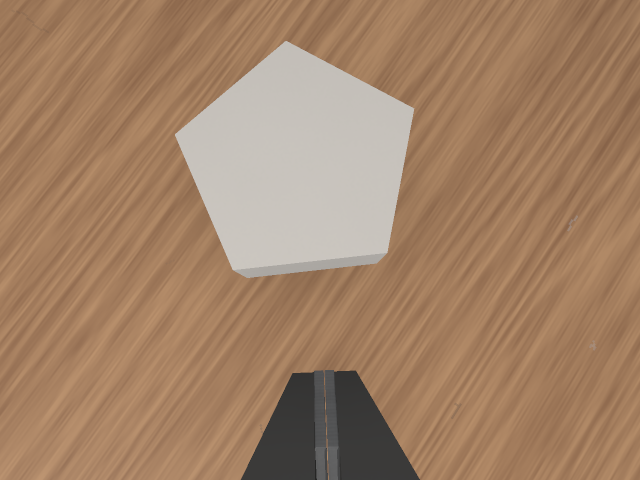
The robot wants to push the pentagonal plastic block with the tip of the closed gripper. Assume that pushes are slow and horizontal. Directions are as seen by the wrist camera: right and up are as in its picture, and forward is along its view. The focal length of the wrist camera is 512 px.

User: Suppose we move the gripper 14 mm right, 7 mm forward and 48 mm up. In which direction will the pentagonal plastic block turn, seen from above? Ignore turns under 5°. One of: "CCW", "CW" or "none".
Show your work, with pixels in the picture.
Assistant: The push goes from (324, 386) to (374, 202).
In the picture, it goes mostly up.
The center of mass is at (300, 172). Projected to the push's height, it's at (301, 179).
The push's line passes right of the center of mass.
Pushing up, right of the center of mass, turns it counterclockwise.
Answer: CCW
